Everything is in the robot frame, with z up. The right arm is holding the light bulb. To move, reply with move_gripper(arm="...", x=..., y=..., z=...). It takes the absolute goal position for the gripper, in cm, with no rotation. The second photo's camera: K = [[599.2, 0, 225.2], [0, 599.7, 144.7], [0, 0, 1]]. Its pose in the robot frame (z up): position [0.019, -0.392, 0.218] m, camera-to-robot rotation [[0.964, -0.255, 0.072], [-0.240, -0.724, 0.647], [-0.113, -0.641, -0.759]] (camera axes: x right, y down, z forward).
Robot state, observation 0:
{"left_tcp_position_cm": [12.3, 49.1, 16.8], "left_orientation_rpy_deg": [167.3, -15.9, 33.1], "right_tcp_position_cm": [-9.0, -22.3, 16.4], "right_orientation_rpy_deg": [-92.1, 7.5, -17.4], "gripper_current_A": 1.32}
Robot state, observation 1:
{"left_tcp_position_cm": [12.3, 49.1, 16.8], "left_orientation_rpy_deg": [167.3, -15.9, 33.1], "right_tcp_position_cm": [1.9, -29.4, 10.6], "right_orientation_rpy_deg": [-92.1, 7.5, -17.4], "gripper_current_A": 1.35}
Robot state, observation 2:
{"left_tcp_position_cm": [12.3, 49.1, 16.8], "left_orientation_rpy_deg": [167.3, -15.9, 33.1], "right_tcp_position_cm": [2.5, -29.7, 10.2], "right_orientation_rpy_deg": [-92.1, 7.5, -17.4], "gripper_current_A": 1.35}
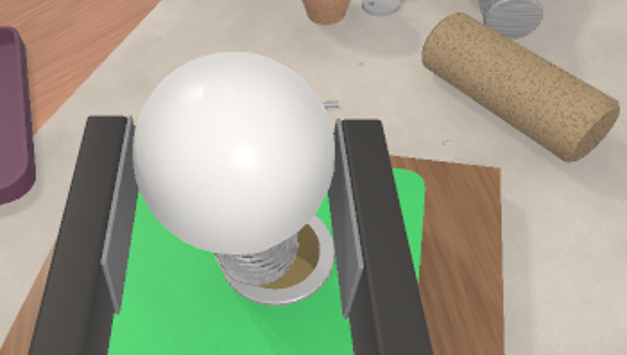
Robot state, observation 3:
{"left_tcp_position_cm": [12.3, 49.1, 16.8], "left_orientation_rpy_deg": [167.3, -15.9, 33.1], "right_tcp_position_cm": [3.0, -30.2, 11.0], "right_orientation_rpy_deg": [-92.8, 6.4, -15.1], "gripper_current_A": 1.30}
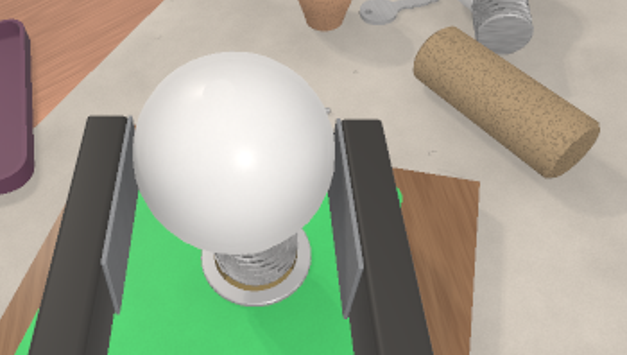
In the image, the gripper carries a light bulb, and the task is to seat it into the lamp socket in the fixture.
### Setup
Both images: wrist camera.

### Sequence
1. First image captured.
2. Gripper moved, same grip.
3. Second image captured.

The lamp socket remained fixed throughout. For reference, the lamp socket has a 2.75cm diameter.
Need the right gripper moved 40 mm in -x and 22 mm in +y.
move_gripper(arm="right", x=-1.0, y=-28.0, z=11.0)
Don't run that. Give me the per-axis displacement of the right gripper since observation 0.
[12.0, -7.9, -5.4]
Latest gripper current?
1.30 A
